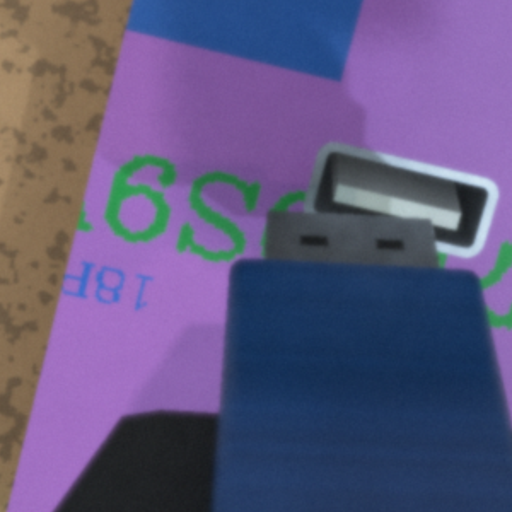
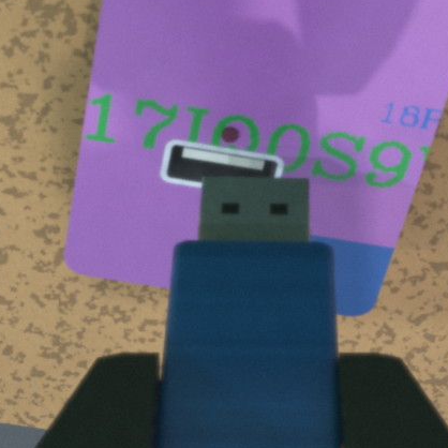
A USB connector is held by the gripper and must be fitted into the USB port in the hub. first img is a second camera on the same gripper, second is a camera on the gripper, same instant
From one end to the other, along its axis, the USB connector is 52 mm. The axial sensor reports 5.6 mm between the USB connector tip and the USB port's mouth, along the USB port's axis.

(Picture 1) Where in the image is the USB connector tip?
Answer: (347, 242)
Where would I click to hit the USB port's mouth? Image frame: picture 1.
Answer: (400, 200)
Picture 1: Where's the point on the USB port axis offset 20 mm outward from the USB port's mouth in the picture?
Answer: (416, 308)
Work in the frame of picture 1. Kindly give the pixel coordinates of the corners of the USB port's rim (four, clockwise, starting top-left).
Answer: (328, 149), (490, 188), (472, 249), (311, 211)
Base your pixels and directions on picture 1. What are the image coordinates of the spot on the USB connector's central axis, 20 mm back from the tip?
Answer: (356, 360)
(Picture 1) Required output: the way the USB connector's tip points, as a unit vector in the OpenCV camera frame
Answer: [-0.03, -0.27, 0.96]
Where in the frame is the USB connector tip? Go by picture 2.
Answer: (255, 191)
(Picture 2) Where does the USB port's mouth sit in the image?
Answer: (221, 169)
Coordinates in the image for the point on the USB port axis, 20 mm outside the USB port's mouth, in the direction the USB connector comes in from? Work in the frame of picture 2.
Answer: (214, 288)
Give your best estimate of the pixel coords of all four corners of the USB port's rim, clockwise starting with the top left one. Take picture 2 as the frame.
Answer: (172, 143), (278, 161), (269, 193), (165, 176)
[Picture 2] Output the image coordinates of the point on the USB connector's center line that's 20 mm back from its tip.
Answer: (252, 318)
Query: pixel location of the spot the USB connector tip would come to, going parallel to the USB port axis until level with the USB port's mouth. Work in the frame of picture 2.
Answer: (256, 160)
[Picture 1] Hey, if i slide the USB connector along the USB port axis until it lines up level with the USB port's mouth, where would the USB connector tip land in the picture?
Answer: (345, 214)
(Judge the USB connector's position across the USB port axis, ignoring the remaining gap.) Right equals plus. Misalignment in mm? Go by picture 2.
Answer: 4 mm
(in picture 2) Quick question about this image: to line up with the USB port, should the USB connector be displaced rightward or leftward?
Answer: It should be displaced leftward.
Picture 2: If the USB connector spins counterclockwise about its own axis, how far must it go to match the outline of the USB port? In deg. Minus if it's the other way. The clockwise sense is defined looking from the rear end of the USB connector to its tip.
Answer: -11
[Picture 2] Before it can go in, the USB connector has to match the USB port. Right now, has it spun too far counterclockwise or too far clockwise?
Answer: counterclockwise
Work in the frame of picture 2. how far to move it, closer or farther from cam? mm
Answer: farther, 2 mm
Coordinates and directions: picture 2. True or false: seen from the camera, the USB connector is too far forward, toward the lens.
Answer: True
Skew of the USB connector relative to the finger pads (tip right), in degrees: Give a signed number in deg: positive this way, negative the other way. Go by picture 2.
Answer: 1
